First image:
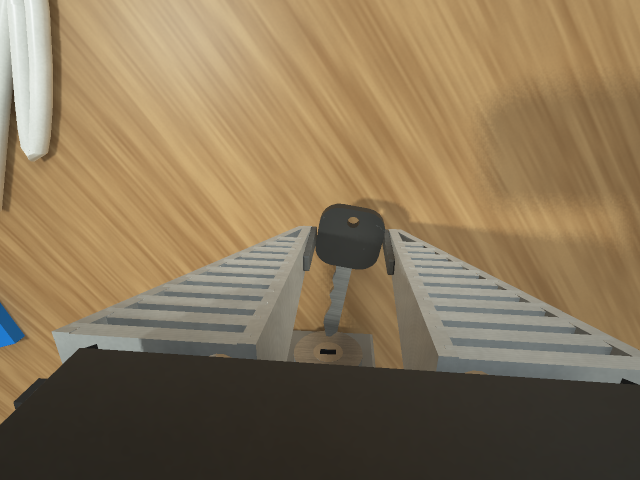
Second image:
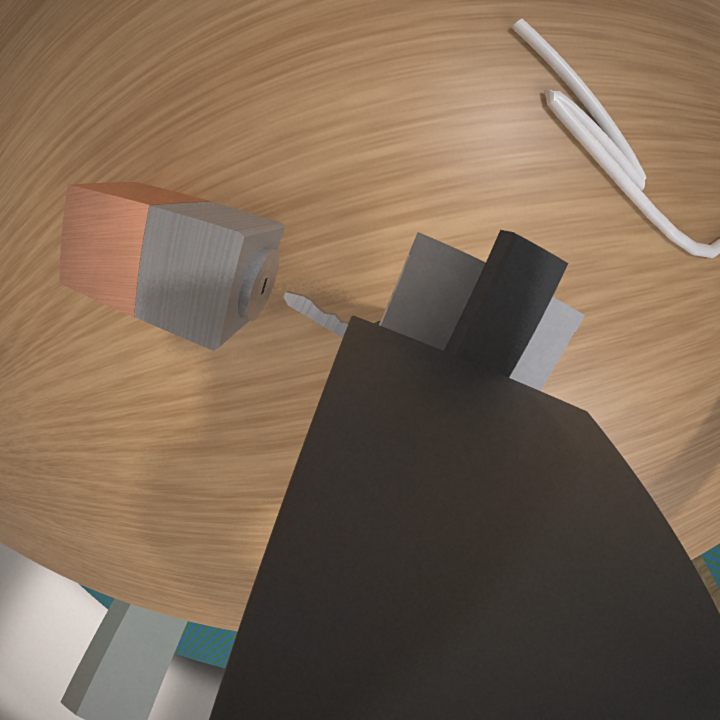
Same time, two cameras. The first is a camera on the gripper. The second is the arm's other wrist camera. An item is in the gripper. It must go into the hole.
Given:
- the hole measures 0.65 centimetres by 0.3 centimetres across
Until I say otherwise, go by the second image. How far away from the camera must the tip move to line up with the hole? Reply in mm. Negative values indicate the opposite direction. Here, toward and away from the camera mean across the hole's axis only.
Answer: 0
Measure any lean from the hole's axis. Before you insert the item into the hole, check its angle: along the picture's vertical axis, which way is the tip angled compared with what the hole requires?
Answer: Up
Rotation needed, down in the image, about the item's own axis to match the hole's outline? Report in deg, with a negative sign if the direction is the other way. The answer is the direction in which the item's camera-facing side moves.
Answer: 1.0
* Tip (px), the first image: (328, 334)
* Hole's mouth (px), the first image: (328, 351)
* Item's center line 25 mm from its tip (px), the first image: (339, 282)
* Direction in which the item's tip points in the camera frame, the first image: [-0.15, 0.87, 0.47]
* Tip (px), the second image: (285, 293)
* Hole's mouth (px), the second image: (264, 286)
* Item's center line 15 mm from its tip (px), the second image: (320, 314)
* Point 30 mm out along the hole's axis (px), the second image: (339, 313)
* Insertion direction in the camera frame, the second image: [-0.93, -0.35, -0.06]
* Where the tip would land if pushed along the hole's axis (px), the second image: (264, 285)
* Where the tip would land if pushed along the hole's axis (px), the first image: (328, 351)
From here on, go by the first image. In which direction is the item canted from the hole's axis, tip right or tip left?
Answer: Left
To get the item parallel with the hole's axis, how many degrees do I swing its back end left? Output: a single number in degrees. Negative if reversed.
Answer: 8.6
